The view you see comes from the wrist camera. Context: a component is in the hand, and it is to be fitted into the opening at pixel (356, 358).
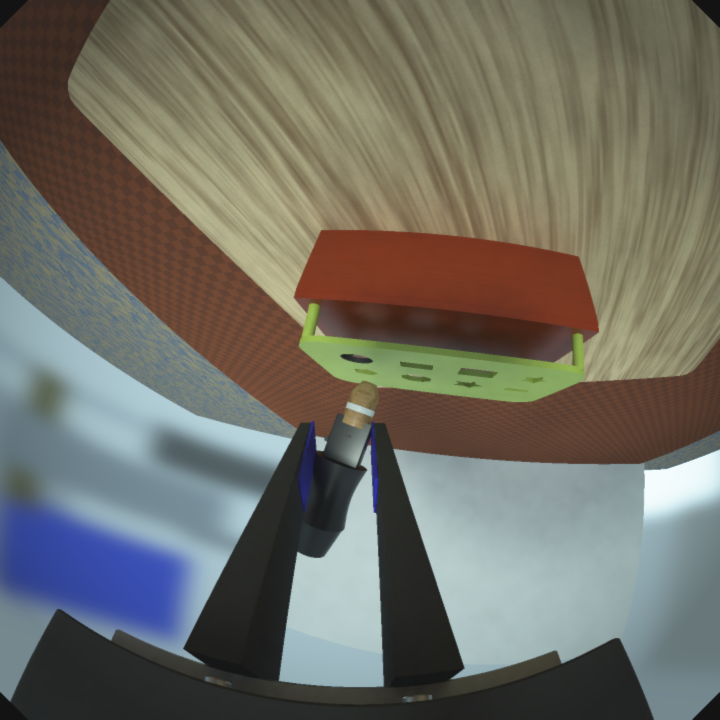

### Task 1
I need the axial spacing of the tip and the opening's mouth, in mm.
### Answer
9 mm
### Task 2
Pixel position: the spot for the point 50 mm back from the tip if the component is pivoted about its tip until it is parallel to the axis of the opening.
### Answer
(350, 495)
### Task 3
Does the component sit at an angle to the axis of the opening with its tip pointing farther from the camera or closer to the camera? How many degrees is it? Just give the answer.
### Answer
closer, 3°
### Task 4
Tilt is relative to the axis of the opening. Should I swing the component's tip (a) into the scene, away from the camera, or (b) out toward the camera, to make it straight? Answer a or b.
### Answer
a
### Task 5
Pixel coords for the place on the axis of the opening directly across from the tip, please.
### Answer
(352, 378)
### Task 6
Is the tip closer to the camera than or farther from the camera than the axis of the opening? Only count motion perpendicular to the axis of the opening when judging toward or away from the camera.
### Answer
farther
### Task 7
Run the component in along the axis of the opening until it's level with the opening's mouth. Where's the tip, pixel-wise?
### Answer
(372, 364)
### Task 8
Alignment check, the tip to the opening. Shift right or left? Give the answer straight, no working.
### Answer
left
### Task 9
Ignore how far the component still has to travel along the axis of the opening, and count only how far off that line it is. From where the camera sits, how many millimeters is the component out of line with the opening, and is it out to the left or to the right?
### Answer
8 mm, to the right
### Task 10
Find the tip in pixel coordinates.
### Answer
(369, 383)
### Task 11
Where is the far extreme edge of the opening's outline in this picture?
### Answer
(356, 362)
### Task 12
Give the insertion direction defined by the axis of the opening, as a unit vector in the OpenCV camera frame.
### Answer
[0.17, -0.96, 0.24]
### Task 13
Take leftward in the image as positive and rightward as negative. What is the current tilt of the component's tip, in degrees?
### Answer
-10°
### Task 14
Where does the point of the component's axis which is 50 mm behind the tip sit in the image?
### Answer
(331, 488)
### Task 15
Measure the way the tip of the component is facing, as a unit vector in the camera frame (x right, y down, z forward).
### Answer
[0.34, -0.92, 0.17]
